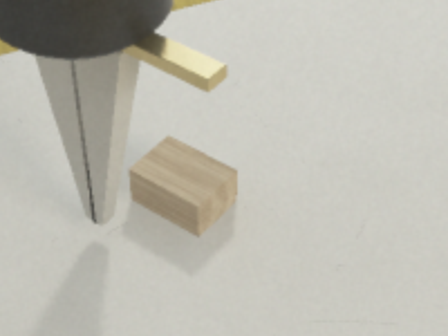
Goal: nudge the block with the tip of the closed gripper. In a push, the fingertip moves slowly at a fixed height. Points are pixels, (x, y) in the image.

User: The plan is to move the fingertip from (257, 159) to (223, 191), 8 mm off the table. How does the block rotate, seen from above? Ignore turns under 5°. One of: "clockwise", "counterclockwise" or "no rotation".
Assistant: clockwise
